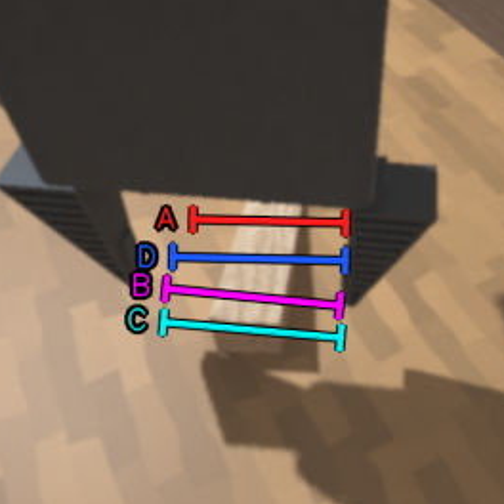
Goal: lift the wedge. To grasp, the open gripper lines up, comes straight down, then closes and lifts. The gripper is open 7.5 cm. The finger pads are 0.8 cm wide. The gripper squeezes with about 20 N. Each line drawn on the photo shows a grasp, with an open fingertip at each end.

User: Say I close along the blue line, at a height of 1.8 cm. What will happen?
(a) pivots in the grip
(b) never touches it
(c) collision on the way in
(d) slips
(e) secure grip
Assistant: b
